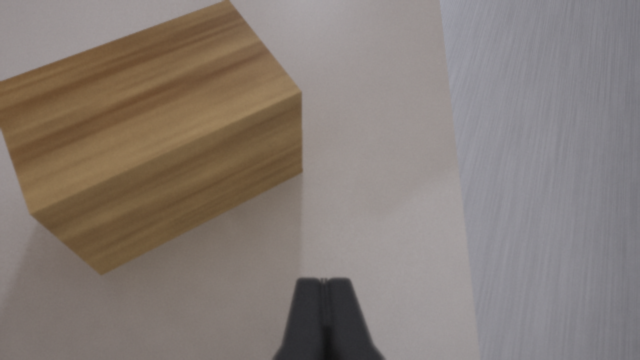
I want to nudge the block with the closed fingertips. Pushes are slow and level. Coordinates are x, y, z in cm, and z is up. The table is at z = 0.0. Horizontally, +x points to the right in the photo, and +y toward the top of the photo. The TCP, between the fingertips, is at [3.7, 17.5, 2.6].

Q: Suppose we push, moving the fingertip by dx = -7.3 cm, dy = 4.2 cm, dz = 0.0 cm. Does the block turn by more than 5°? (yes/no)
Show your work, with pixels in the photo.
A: The push goes from [323, 301] to [53, 147].
In the photo, it goes mostly left.
The center of mass is at [165, 135]. Projected to the push's height, it's at [159, 121].
The push's line passes below the center of mass.
Pushing left, below the center of mass, turns it clockwise.
Answer: yes

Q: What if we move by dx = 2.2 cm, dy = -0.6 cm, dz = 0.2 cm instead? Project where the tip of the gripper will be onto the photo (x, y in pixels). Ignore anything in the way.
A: [427, 326]

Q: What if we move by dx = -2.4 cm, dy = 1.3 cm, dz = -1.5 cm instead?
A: [233, 268]
